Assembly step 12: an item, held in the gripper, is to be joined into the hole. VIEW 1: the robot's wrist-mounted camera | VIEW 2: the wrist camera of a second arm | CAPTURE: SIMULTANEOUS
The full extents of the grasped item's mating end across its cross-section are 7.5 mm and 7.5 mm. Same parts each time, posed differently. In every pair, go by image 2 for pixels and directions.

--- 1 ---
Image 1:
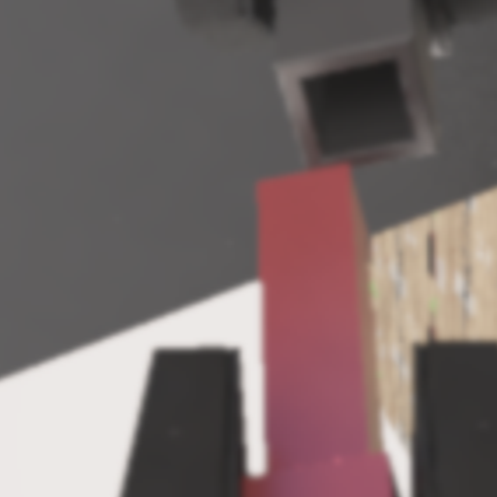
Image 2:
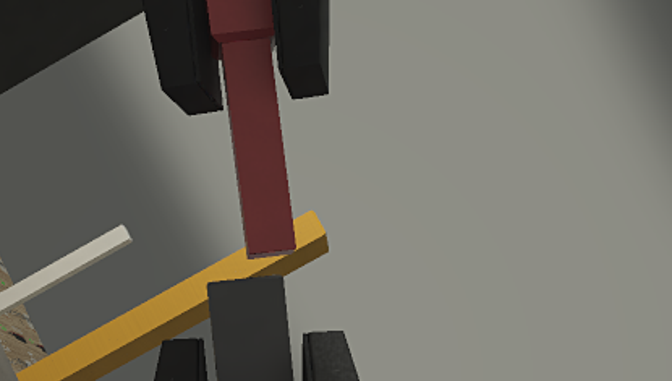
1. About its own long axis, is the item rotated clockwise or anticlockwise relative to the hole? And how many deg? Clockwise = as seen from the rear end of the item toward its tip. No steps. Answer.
clockwise, 1 degree

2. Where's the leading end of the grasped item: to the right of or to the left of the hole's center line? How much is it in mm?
right, 5 mm
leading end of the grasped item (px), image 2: [271, 254]
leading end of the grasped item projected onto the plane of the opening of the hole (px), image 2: [273, 275]

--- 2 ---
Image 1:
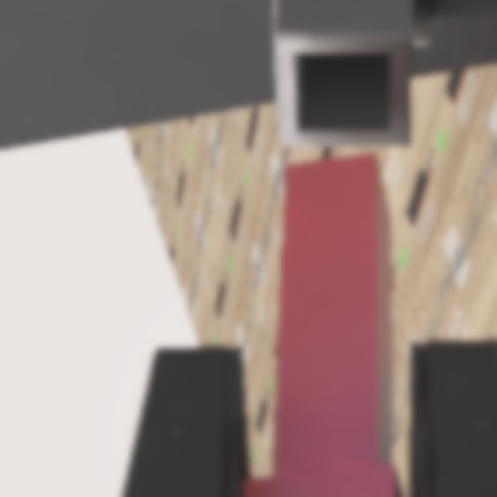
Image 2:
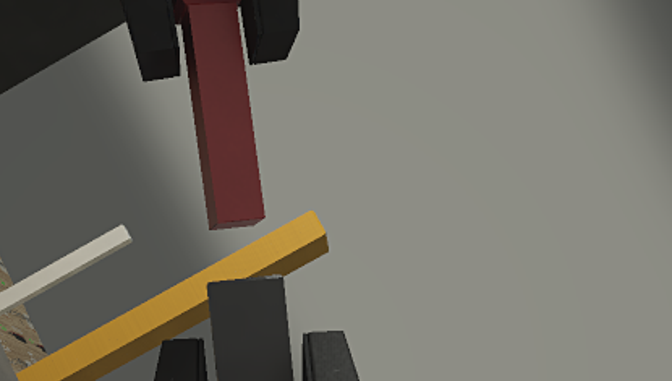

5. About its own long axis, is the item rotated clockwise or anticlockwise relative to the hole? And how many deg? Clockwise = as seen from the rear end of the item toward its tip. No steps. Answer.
anticlockwise, 9 degrees

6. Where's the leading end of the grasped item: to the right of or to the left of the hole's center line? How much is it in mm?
0 mm
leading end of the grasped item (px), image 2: [236, 224]
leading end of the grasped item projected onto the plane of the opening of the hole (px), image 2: [242, 278]
